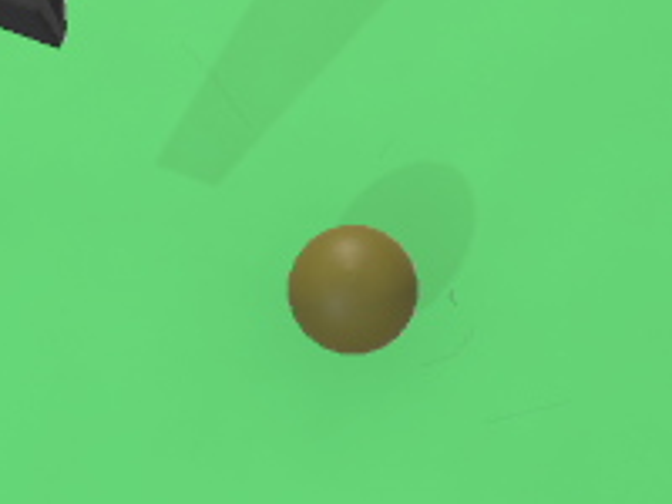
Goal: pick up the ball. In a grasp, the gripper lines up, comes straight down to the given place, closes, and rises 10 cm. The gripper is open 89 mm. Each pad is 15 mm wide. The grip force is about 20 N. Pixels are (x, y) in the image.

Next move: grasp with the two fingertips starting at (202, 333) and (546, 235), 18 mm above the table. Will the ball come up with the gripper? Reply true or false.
true
